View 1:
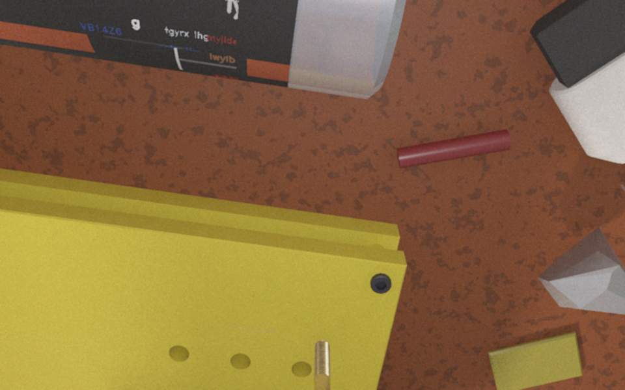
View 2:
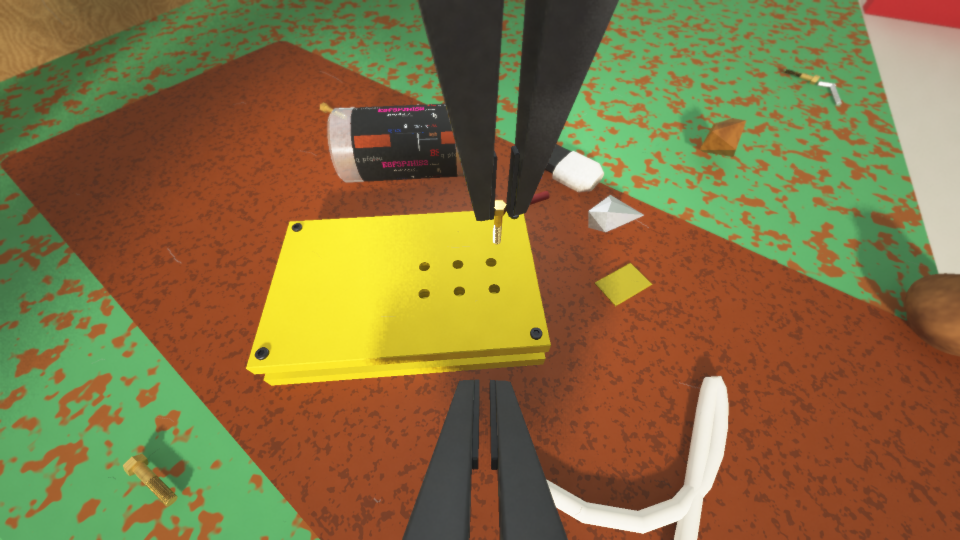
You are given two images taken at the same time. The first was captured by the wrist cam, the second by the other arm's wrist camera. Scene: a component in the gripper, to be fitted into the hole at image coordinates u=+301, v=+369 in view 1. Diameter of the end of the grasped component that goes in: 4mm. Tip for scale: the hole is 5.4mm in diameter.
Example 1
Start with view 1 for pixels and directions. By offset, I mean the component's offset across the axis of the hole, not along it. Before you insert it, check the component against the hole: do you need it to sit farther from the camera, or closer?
Farther

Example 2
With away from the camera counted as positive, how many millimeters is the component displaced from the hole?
-10.0 mm

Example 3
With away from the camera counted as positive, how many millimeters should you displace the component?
10.0 mm

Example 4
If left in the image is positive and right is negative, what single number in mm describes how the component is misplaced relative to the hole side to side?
-5.2 mm

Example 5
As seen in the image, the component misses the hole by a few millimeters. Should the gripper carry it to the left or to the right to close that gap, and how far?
To the left, 5.2 mm
